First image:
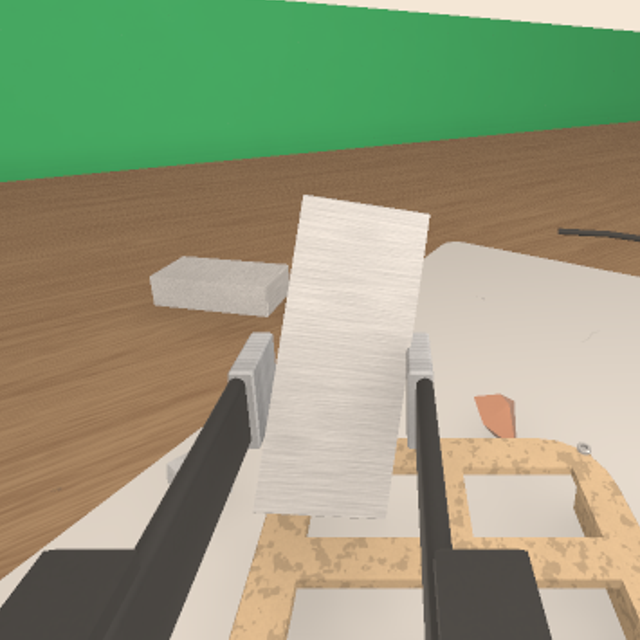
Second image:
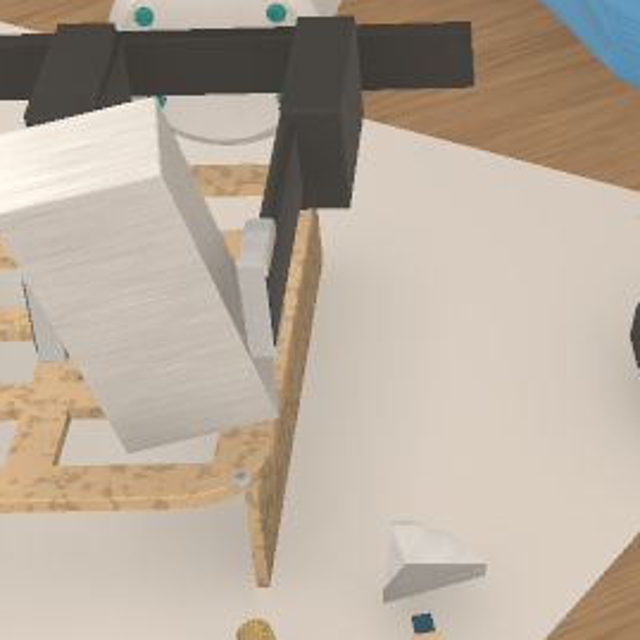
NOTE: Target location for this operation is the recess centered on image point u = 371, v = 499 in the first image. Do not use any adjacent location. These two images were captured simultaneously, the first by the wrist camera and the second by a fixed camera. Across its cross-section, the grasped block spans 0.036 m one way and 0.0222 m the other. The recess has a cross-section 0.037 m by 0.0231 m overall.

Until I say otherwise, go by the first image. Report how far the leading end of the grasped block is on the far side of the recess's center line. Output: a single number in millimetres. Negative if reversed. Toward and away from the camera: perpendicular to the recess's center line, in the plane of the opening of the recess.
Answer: -1
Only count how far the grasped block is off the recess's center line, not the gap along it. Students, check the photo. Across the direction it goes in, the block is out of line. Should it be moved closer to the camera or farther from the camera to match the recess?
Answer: Farther
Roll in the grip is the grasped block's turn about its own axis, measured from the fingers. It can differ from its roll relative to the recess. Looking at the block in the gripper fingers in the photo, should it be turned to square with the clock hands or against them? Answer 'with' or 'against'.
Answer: with
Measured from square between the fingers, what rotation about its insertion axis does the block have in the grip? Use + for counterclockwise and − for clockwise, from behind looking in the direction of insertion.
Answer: 9°
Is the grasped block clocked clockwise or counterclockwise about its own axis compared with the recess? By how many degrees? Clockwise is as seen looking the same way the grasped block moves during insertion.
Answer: counterclockwise, 7 degrees
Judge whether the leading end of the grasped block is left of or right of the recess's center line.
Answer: left
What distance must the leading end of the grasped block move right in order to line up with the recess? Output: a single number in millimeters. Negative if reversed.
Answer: 15
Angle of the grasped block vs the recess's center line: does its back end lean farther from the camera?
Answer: yes
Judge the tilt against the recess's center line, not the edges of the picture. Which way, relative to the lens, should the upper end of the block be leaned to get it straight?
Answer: Toward the lens
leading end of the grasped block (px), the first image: (321, 492)
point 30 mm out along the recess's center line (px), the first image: (370, 420)
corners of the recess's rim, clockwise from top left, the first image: (318, 467), (429, 467), (434, 536), (304, 536)
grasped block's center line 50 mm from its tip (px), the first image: (347, 323)
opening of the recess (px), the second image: (139, 434)
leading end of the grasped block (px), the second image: (200, 398)
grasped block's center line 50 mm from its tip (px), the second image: (130, 265)
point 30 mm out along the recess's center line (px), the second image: (121, 326)
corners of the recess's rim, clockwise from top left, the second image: (69, 407), (224, 403), (212, 462), (51, 466)
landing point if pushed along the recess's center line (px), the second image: (204, 423)
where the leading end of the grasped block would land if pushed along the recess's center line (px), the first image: (322, 510)
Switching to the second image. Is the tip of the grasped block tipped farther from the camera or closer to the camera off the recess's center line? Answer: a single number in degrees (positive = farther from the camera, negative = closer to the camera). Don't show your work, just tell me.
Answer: 17
